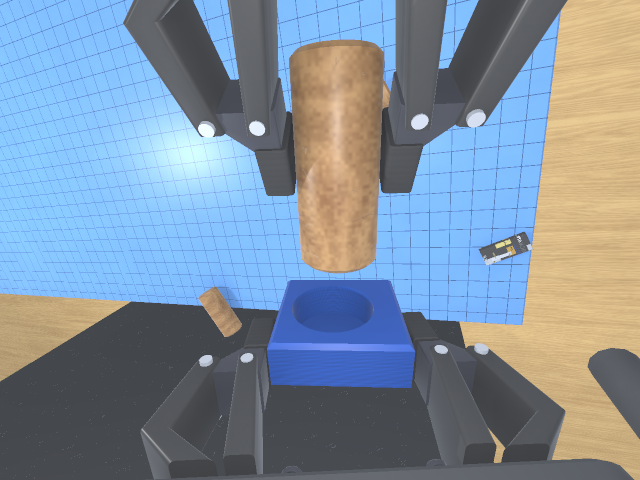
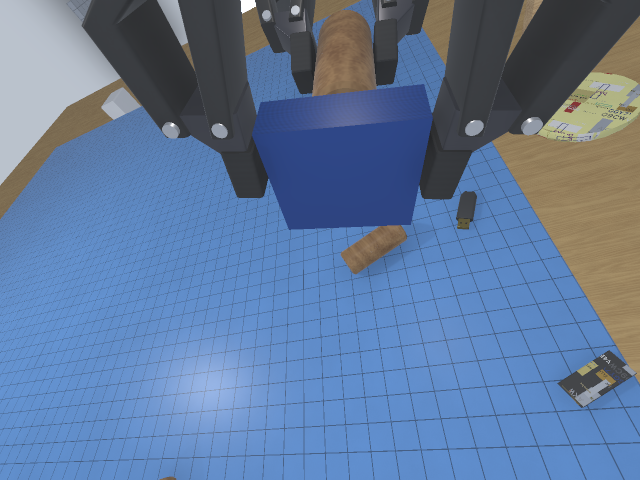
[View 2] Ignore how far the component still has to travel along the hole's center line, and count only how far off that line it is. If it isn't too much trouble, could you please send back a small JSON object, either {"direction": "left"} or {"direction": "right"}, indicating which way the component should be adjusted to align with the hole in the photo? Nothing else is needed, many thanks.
{"direction": "left"}
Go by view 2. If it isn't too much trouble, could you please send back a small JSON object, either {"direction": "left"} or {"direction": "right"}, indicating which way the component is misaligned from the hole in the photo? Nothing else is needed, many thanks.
{"direction": "right"}
